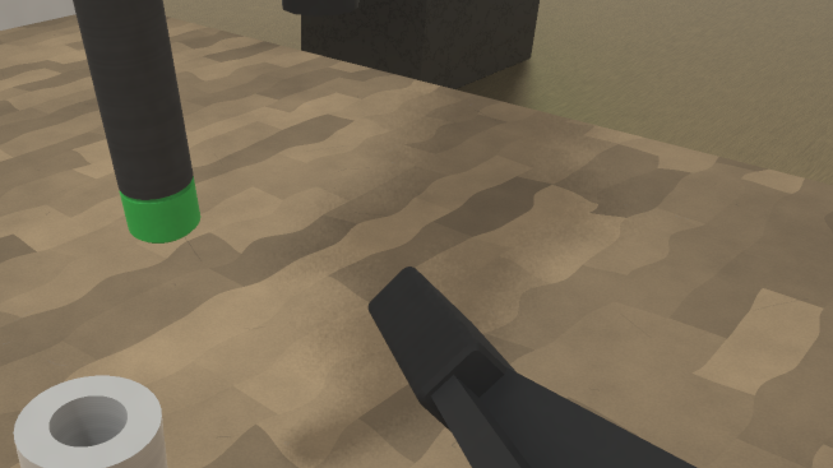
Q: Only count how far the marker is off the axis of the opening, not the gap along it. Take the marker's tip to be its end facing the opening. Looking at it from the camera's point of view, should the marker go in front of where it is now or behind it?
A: front
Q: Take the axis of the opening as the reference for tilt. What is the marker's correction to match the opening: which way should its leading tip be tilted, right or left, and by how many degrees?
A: Left, 6 degrees
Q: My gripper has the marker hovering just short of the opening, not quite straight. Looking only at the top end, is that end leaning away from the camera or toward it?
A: Toward the camera.
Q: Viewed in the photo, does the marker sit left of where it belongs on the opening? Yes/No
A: No
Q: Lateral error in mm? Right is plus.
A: 20.6 mm
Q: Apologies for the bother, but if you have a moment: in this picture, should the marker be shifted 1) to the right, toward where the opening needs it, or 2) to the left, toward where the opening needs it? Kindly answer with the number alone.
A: 2
